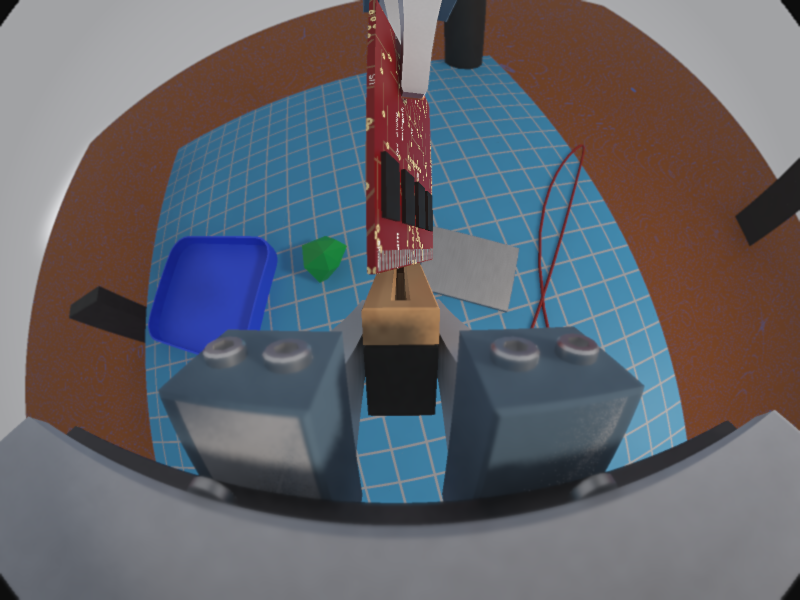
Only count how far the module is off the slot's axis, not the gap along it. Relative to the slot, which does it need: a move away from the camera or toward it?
away
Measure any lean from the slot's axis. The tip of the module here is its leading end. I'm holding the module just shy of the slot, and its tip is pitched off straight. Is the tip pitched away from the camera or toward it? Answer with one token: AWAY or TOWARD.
TOWARD
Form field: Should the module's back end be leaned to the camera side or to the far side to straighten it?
The back end should be leaned 6° to the camera side.
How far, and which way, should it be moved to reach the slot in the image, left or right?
3 mm left
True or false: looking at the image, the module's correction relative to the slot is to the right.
False
